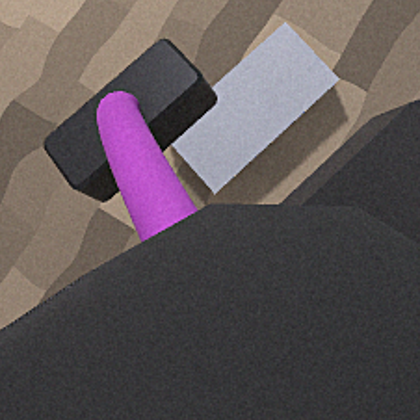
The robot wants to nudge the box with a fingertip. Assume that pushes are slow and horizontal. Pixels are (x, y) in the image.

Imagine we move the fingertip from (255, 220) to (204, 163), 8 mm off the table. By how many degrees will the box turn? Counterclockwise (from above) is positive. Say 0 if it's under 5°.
-18
